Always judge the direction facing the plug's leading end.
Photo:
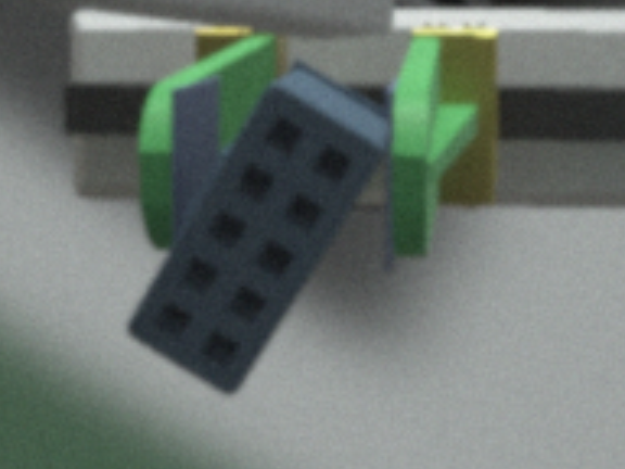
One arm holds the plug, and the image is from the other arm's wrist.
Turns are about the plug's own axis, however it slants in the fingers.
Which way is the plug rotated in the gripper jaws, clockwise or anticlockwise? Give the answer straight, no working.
clockwise
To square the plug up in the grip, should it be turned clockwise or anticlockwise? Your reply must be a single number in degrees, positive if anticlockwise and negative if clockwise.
31
